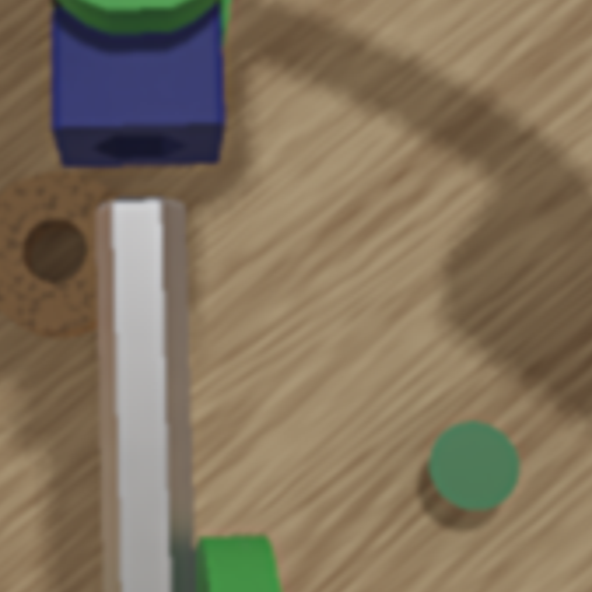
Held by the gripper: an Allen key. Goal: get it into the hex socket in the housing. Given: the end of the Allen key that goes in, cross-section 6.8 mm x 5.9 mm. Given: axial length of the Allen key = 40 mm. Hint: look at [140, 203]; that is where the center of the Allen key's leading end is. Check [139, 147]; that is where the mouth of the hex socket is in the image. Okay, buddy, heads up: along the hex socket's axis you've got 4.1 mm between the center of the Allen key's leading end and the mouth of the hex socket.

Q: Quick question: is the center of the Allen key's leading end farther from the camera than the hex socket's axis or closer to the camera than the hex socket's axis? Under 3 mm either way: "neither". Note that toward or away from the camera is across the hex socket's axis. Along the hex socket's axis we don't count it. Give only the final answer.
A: neither
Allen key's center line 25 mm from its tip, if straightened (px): [147, 540]
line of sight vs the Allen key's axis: 81°
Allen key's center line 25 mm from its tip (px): [148, 538]
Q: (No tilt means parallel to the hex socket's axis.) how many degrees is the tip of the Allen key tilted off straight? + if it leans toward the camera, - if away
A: +4°
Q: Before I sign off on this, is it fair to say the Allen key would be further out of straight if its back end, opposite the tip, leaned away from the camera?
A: Yes
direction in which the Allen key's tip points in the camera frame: [-0.02, -0.99, 0.14]
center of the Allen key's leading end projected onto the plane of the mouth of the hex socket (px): [139, 151]
